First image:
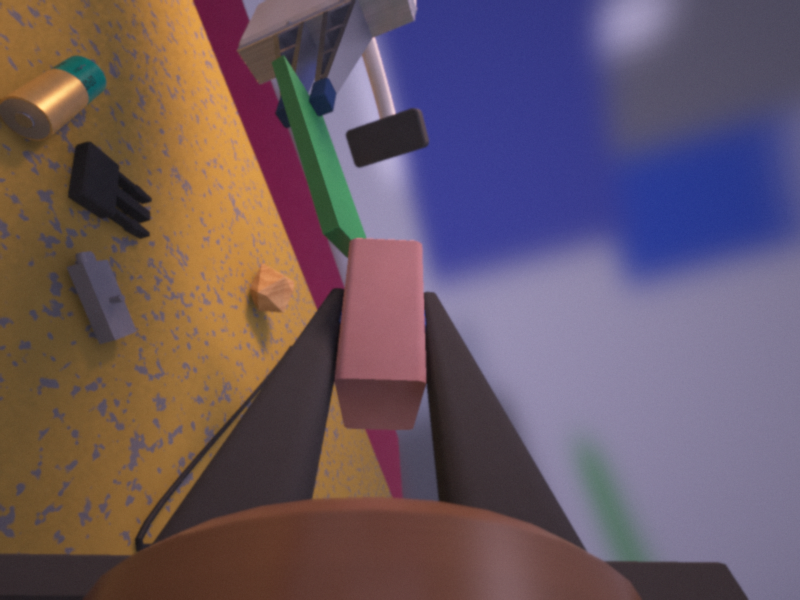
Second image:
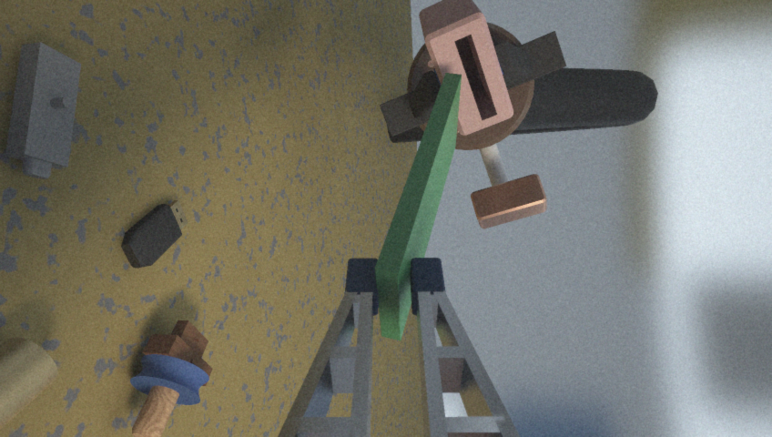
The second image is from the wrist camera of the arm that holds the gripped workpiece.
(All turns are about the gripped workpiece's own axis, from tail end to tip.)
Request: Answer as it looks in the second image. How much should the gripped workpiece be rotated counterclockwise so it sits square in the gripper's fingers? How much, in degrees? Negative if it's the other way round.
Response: -2
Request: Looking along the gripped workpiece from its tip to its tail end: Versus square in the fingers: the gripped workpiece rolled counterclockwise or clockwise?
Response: clockwise
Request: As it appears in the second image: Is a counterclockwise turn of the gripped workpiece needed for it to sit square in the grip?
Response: no
